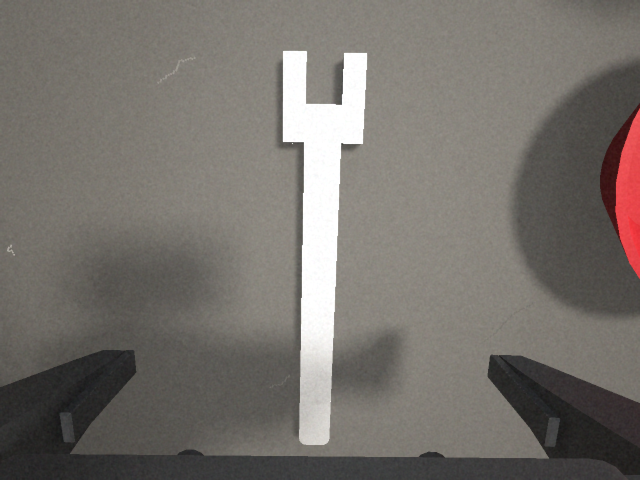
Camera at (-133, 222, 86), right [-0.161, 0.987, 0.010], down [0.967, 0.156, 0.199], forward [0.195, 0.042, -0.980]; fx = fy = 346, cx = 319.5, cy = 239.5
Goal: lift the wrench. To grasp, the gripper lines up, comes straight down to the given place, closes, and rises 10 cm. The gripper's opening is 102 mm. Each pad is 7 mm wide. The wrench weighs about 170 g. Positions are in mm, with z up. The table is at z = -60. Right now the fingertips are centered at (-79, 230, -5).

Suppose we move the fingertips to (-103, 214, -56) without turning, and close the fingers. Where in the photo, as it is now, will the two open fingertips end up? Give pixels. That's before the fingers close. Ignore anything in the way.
(162, 236) and (407, 240)

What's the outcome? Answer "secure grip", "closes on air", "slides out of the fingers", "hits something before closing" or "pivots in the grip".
secure grip
